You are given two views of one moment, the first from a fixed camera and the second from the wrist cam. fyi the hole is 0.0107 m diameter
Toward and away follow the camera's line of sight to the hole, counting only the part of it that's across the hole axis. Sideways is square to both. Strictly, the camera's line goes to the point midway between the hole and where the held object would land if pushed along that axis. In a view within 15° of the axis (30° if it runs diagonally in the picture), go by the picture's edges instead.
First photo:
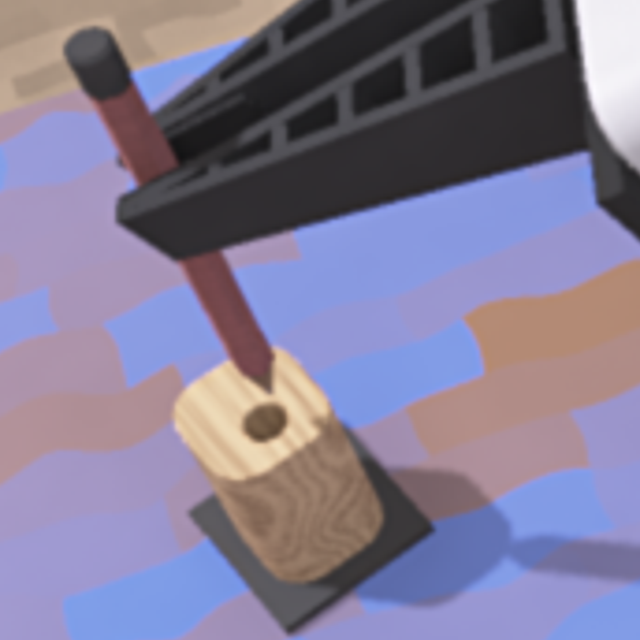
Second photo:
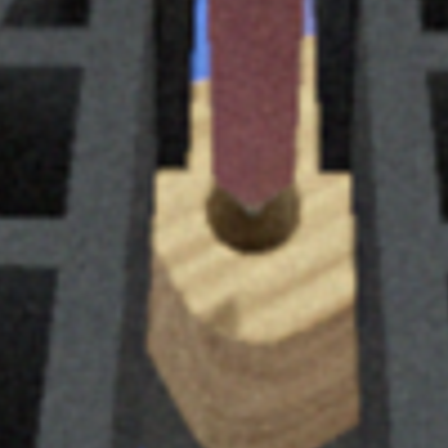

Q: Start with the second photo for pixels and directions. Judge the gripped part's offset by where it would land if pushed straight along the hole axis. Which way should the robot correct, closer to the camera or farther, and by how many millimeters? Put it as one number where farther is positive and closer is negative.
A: +4 mm
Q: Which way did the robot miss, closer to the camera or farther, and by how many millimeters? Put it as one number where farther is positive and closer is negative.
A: -4 mm
